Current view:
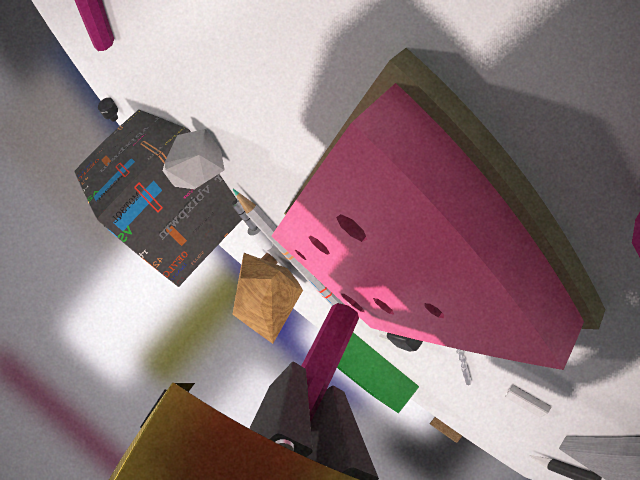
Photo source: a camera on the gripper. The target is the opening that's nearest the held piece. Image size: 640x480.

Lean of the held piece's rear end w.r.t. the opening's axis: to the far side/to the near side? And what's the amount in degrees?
Near side, 18 degrees
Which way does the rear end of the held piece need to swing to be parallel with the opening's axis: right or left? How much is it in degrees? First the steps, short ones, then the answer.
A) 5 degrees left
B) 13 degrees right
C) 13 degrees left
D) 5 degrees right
Tip at (345, 312)
30 mm back along its center line: (318, 368)
If it were straight, that would be at (302, 362)
The difference has a component of 15.6 px right
At about 2.29 px/mm, that's 15.6 / 2.29 = 6.8 mm
Its rear end leans asin(6.8 / 30) = 13° that way, so its tip points left
Answer: C
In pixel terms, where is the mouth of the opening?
(352, 303)
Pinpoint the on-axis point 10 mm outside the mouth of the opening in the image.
(339, 319)
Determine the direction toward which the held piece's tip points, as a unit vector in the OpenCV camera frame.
[0.43, -0.70, 0.57]
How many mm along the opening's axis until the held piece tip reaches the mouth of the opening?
5.3 mm
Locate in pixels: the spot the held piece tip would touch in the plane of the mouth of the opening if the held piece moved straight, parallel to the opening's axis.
(352, 303)
